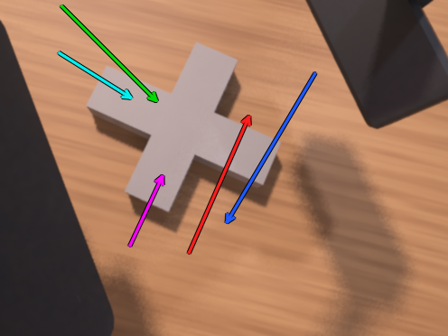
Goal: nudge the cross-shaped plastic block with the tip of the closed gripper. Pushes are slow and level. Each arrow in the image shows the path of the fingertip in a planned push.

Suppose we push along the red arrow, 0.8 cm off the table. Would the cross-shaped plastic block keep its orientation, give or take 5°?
No.
